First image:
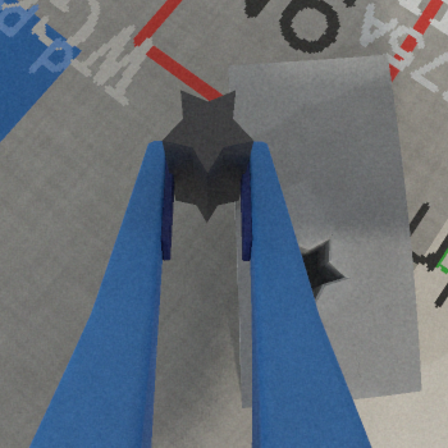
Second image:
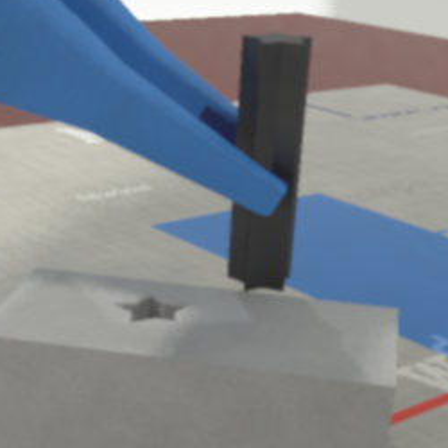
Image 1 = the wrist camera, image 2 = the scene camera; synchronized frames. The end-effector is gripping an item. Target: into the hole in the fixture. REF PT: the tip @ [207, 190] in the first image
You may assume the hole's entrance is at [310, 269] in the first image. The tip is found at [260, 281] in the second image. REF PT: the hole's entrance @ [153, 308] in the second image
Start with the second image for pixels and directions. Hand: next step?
Tilt the item's rear end 2.3° to the far side, pivoting on its tip. Roll it 2.6° counterclockwise, as seen from its rear end. Move the item 20.7 mm left and 17.7 mm to the near side. Then push it straight in.

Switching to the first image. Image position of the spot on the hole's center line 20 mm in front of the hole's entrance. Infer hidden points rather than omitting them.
[322, 260]

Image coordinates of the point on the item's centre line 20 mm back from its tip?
[207, 170]

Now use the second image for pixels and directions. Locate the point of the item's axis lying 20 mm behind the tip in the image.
[267, 186]

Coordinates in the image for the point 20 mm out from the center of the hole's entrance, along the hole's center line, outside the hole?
[157, 207]

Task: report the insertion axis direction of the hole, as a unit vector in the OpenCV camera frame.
[-0.05, 0.90, 0.43]

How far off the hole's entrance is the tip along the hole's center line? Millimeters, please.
0.4 mm

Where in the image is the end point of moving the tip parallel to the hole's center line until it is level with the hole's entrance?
[259, 282]

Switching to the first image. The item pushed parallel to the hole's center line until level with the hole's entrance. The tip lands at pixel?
[207, 191]

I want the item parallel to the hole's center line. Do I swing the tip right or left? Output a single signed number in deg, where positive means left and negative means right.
-2.4

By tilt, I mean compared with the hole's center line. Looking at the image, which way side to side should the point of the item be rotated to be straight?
Right
